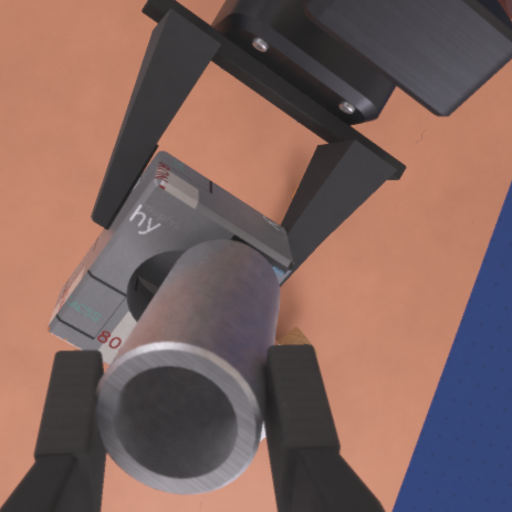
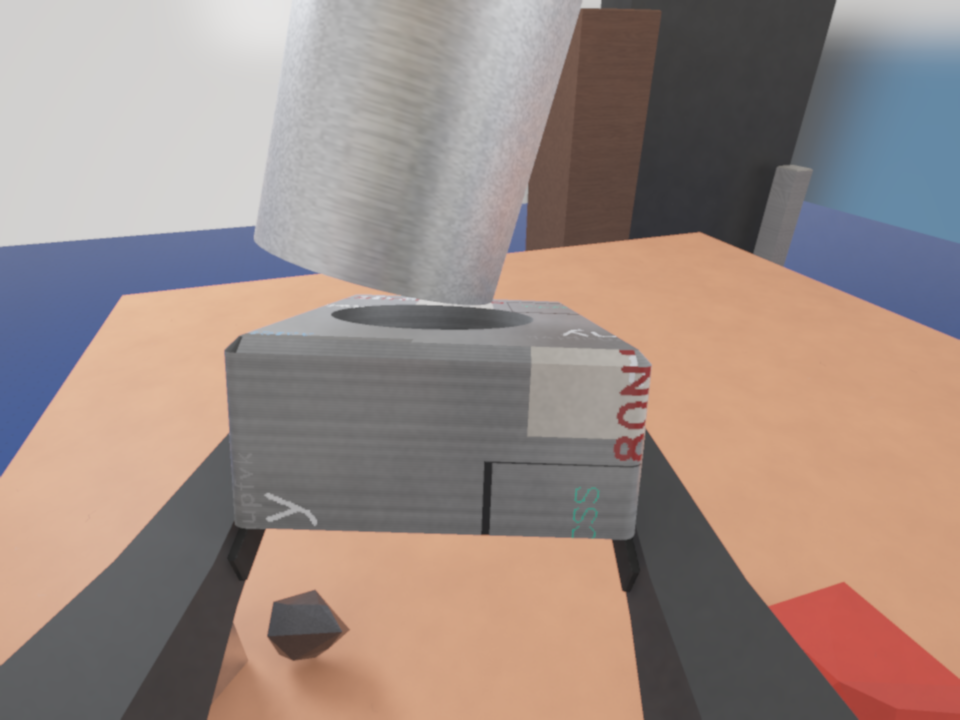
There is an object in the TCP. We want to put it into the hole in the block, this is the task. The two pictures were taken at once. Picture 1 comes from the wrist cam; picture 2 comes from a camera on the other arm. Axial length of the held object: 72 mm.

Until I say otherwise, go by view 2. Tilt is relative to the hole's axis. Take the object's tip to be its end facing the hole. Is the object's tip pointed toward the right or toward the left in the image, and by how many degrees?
Toward the left, 13°
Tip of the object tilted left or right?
Left
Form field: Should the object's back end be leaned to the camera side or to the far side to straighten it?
The back end should be leaned 7° to the far side.
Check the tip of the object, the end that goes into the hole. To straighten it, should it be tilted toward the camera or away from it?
Toward the camera
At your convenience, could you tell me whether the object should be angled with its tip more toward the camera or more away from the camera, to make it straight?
Toward
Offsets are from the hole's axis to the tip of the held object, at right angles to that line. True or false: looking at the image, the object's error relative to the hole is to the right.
False
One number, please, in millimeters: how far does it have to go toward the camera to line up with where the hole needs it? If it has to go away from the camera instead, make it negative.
-11.9 mm
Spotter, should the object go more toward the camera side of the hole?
No
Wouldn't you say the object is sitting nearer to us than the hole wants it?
Yes
